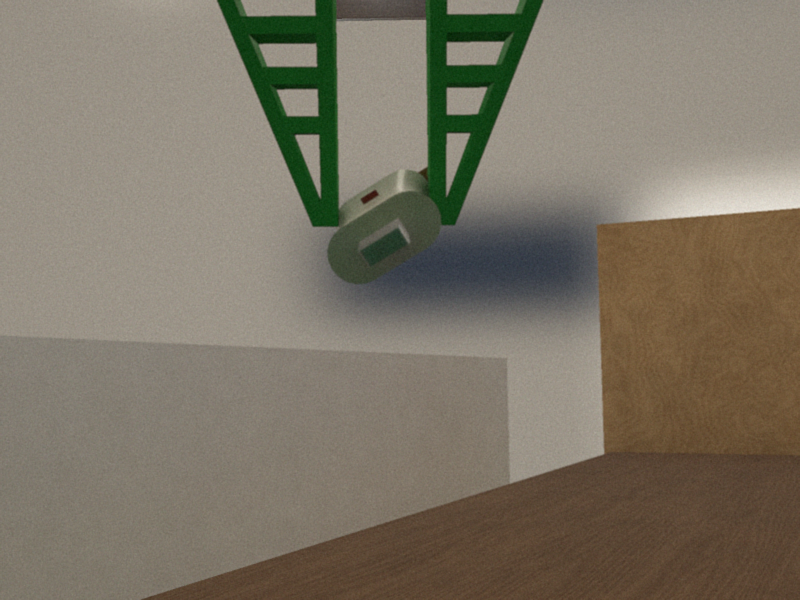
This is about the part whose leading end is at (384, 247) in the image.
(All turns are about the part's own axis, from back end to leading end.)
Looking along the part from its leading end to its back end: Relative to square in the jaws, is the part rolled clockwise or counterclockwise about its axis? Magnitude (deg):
31 deg counterclockwise
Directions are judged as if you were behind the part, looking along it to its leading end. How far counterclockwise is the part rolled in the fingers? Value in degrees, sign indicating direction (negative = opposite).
-31
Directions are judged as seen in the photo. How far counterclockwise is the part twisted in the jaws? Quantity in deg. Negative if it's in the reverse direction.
31
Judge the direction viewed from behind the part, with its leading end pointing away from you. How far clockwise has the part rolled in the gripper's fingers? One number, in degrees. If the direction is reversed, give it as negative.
31
